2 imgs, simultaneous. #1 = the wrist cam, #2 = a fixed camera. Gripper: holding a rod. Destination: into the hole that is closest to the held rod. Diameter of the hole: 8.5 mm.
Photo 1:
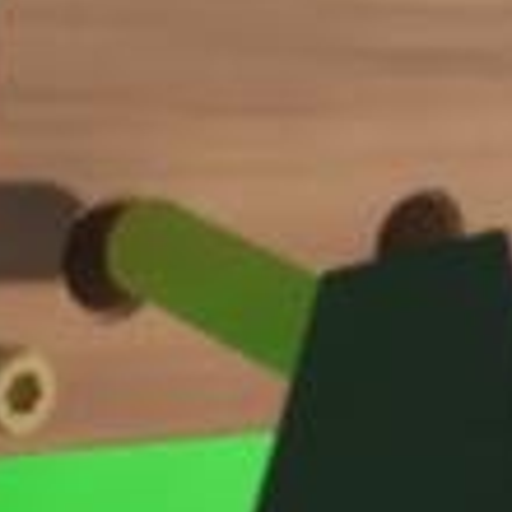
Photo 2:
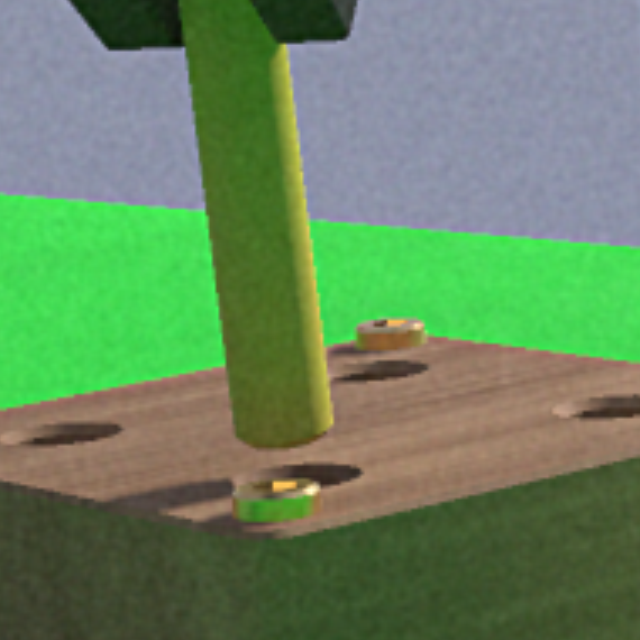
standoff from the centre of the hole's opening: 2.8 mm
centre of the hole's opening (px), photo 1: (113, 259)
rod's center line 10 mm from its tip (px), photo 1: (217, 281)
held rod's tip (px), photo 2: (285, 436)
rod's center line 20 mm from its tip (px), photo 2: (252, 180)

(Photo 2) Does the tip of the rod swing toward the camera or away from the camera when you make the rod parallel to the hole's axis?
toward

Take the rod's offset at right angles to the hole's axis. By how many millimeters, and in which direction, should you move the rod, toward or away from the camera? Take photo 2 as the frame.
1.8 mm toward the camera

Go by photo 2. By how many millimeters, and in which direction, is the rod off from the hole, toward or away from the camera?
1.8 mm away from the camera
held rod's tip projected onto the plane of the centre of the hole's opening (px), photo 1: (121, 235)
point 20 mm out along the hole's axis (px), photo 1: (291, 316)

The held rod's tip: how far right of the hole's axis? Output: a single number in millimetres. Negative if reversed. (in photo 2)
-0.6
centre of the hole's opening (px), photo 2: (295, 477)

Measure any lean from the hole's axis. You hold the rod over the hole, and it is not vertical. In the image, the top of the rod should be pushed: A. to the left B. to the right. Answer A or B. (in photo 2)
B

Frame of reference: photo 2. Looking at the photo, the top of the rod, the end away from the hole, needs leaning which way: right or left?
right
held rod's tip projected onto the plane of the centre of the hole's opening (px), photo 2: (287, 473)
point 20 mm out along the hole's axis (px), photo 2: (277, 211)
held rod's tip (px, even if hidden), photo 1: (144, 243)
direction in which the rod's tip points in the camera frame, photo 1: [-0.60, -0.27, 0.75]
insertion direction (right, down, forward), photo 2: [0.07, 1.00, 0.05]
